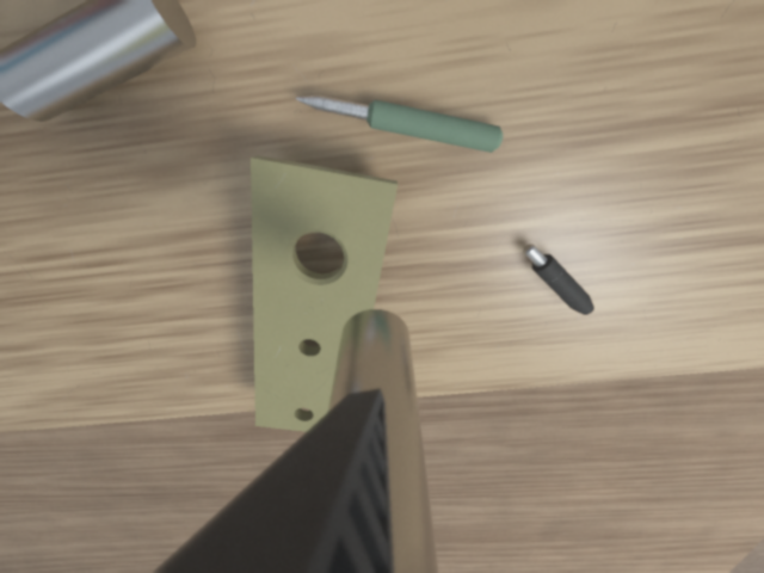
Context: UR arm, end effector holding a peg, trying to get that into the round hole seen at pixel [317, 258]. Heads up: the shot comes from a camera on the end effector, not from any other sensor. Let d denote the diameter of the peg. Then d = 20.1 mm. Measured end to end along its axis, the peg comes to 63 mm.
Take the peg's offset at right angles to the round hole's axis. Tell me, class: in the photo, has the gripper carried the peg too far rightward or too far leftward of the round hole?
It has carried it too far rightward.
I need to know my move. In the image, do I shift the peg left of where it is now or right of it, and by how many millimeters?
Left of it, 24.6 mm
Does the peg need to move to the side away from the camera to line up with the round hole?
No
